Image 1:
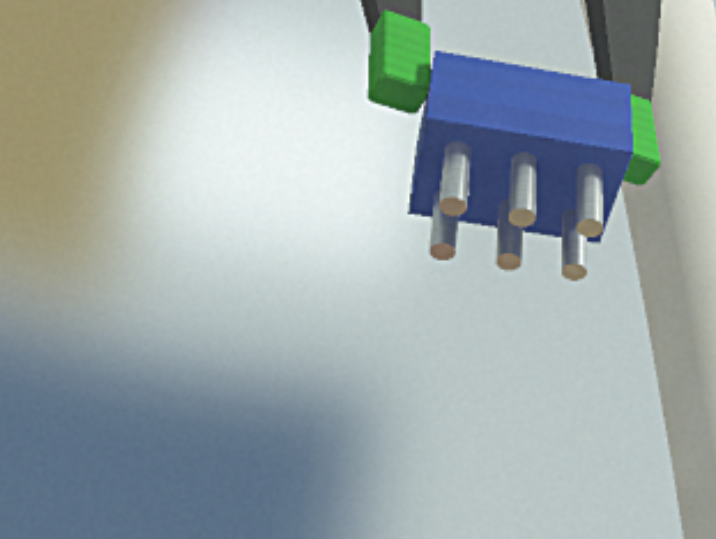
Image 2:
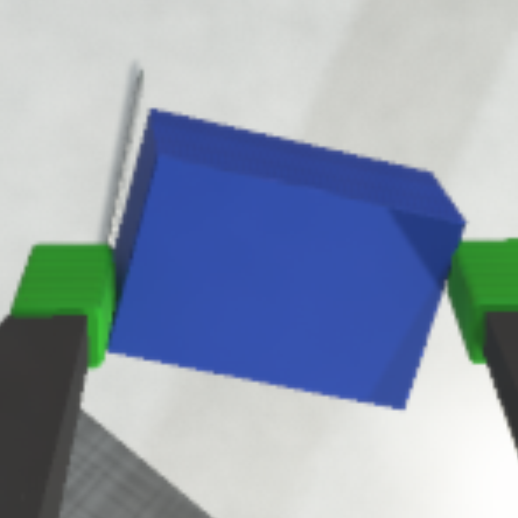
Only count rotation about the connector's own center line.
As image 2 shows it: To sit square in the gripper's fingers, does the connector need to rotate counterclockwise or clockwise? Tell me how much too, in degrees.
counterclockwise, 16 degrees
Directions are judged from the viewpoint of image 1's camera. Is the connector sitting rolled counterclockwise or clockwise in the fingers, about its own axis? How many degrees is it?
counterclockwise, 16 degrees
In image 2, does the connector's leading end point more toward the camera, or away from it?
away
